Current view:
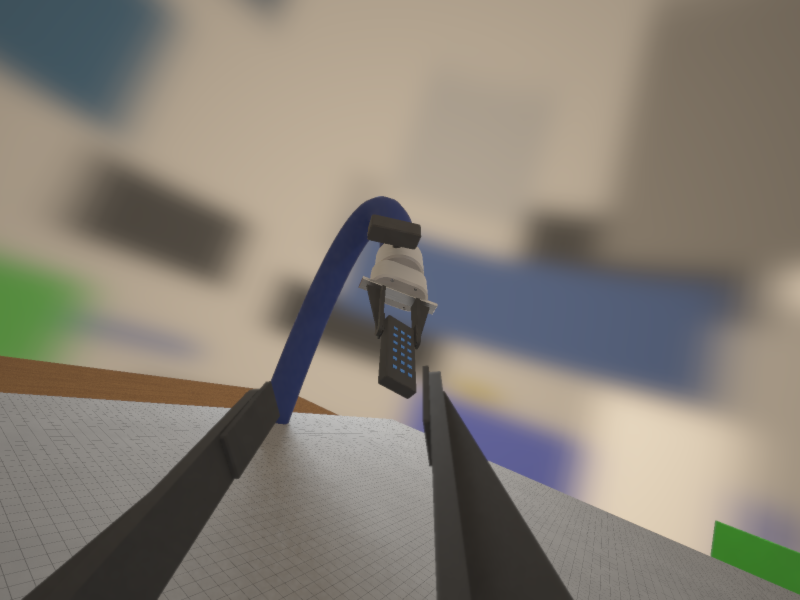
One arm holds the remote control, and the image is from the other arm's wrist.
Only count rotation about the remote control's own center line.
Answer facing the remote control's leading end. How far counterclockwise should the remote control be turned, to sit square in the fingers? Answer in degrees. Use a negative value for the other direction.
14
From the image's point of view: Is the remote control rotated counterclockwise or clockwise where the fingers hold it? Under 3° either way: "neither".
clockwise
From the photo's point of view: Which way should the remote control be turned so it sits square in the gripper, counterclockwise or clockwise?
counterclockwise
